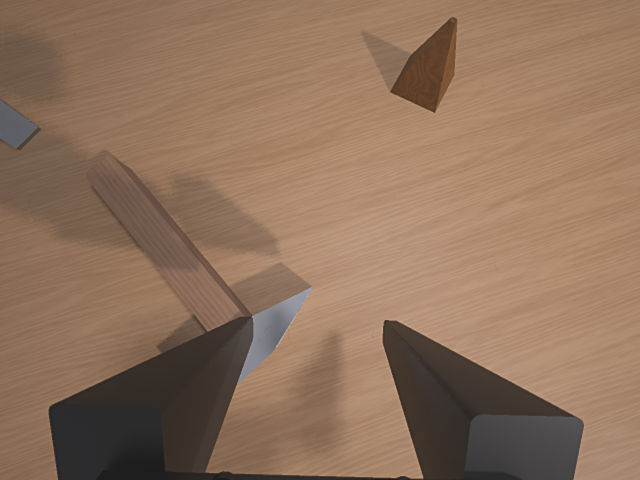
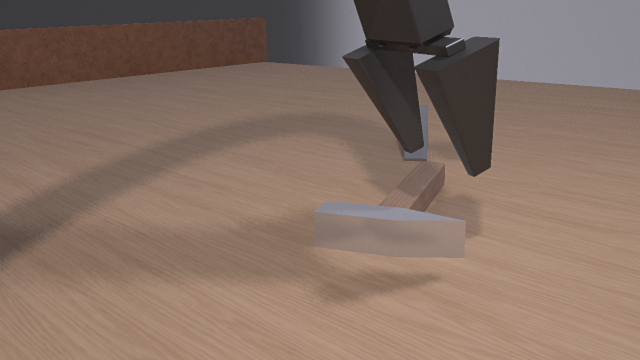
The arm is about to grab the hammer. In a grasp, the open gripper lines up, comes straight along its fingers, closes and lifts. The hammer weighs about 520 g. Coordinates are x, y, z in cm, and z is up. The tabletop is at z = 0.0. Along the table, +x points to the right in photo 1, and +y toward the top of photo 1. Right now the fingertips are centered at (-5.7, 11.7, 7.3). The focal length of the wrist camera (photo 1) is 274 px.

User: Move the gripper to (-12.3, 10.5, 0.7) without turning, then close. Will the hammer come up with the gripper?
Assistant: No

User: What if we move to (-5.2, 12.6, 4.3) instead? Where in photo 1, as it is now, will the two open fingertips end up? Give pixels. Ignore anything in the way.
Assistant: (274, 305) and (380, 308)

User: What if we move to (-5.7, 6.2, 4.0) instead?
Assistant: (262, 422) and (373, 425)

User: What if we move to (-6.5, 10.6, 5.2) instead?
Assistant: (246, 344) and (360, 347)

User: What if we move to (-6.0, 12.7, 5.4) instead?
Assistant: (256, 304) and (369, 307)
